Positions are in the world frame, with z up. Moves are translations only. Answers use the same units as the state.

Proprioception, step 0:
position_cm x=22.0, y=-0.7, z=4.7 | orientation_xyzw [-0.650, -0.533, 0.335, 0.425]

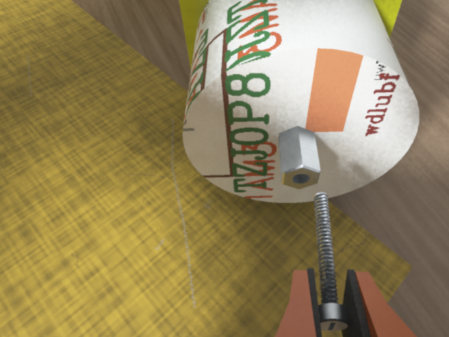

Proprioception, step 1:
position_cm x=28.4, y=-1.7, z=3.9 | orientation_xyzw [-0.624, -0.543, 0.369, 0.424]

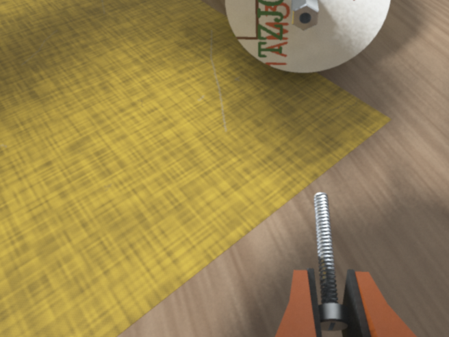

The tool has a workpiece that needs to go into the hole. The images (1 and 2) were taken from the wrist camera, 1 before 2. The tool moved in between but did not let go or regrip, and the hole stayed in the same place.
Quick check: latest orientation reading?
[-0.624, -0.543, 0.369, 0.424]

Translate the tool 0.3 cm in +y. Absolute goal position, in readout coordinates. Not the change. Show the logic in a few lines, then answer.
Now at x=28.4, y=-1.7, z=3.9
Move by x=0.0, y=0.3, z=0.0
x: 28.4 + 0.0 = 28.4
y: -1.7 + 0.3 = -1.4
z: 3.9 + 0.0 = 3.9
So: x=28.4, y=-1.4, z=3.9
